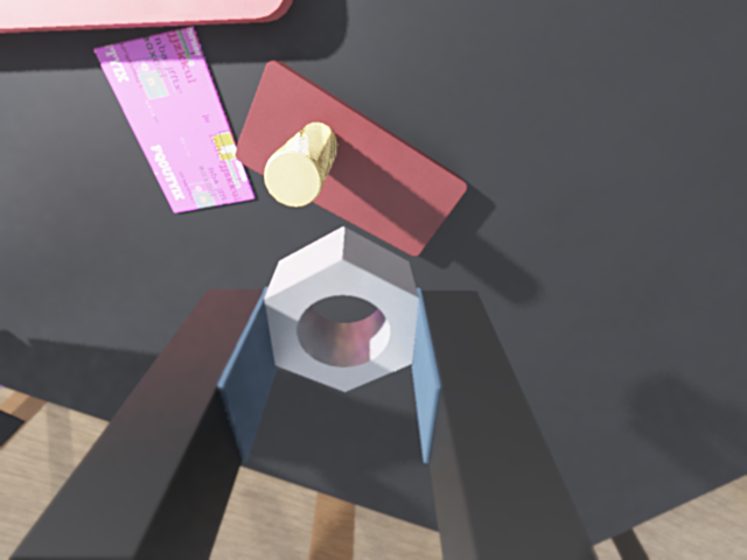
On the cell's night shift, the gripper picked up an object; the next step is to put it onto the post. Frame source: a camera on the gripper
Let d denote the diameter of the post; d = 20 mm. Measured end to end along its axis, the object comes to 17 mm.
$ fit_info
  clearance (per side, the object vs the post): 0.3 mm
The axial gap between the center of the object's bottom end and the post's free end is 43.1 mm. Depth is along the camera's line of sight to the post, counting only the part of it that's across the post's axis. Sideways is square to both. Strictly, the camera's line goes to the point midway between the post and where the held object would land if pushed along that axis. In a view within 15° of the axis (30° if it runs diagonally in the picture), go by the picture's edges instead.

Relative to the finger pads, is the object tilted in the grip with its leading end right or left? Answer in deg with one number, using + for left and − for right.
2
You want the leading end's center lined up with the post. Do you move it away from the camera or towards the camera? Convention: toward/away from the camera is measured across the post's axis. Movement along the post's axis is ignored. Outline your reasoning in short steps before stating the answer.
Leading end at [345, 292], post at [292, 180]
Gap along the axis ≈ 43.1 mm
Pushed straight on, it lands at [353, 227]
Its miss has a component of 21.9 px away from the camera
Scale that way ≈ 2.66 px/mm
Offset = 21.9 / 2.66 = 8.2 mm
So: Towards
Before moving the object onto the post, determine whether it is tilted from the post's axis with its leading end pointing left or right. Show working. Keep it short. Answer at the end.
Leading end at [345, 292]
10 mm back along its center line: [344, 314]
If it were straight, that would be at [342, 315]
The difference has a component of 1.4 px right
At about 4.14 px/mm, that's 1.4 / 4.14 = 0.3 mm
Its rear end leans asin(0.3 / 10) = 2° that way, so its leading end points left
So: Left
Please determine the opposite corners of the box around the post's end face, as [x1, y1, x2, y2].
[266, 152, 319, 205]
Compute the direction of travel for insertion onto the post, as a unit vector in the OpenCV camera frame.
[0.00, -0.52, 0.85]
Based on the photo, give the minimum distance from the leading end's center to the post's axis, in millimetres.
26.7
